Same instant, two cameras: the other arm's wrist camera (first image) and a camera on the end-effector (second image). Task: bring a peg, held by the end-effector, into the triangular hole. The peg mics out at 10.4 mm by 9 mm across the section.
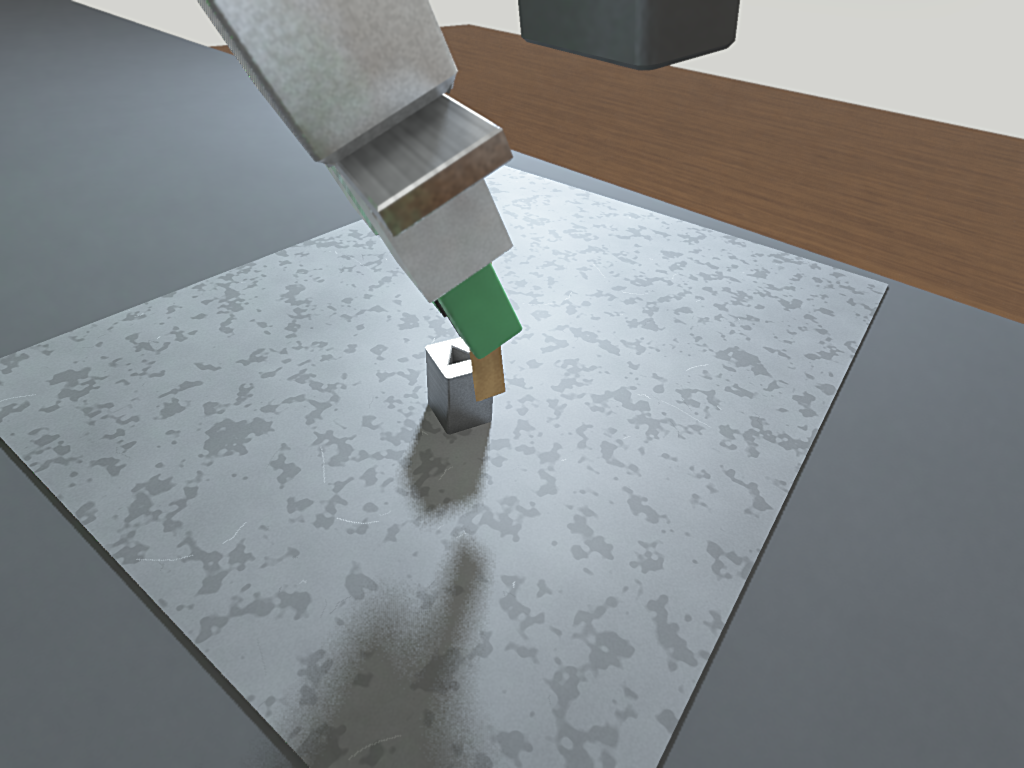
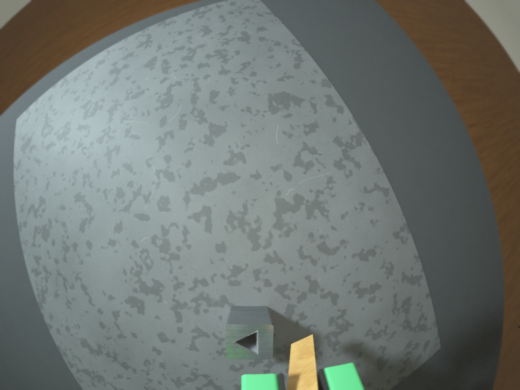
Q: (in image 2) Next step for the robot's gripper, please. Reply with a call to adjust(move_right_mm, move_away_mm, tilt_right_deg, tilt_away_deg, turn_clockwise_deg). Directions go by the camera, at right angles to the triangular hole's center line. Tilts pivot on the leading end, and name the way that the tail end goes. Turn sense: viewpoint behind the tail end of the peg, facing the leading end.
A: adjust(-23.0, -6.8, 13, 0, 1)
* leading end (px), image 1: x=487, y=394
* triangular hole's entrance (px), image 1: x=459, y=355
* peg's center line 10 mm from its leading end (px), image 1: x=483, y=366
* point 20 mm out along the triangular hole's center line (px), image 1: x=459, y=306
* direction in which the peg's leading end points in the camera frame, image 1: [0.09, 0.87, 0.49]
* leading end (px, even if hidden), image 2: x=304, y=343
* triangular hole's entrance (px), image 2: x=249, y=342
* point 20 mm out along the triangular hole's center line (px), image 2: x=249, y=367
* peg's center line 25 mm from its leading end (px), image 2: x=305, y=377
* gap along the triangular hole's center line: 1 mm
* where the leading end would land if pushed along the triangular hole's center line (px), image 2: x=304, y=342
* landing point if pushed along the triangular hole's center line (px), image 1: x=486, y=397
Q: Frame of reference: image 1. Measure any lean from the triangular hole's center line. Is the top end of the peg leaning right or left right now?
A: Left
